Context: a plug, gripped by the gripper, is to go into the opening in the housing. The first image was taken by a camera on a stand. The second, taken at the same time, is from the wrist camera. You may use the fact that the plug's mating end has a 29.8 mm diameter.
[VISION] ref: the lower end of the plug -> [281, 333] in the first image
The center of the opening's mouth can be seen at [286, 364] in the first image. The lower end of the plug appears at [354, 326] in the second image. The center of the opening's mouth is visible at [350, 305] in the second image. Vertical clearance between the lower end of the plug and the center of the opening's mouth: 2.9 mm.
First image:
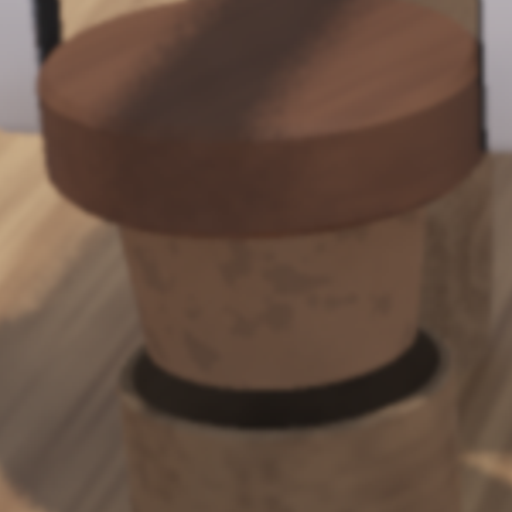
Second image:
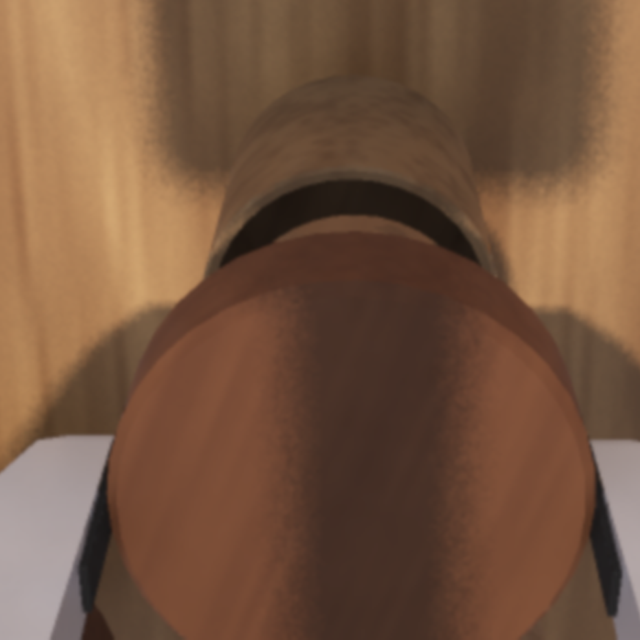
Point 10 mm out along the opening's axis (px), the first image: [278, 268]
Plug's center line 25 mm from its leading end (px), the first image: [262, 85]
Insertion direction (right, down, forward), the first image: [0.04, 0.86, 0.50]
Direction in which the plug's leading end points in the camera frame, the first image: [0.03, 0.86, 0.51]
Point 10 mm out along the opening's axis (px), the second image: [349, 357]
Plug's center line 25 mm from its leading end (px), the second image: [351, 483]
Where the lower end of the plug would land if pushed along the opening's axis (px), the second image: [354, 312]
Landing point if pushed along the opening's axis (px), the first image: [284, 361]

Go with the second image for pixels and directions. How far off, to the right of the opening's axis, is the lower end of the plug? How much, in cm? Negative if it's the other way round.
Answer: 0.05

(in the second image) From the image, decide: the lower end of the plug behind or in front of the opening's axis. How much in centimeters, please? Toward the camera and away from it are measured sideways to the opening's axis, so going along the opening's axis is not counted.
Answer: Behind, 0.09 cm
